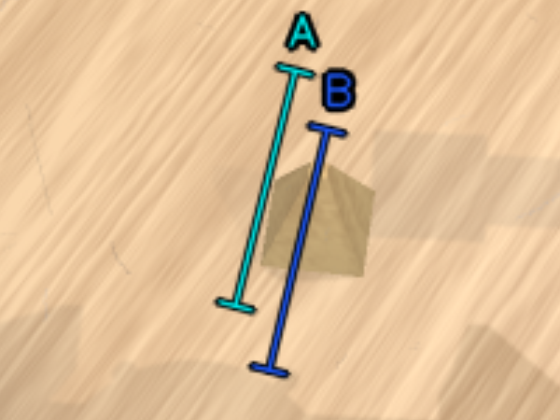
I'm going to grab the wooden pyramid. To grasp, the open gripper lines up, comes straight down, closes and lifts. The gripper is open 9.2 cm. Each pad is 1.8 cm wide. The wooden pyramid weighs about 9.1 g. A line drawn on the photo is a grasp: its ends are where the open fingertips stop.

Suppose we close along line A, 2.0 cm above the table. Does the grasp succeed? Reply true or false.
false
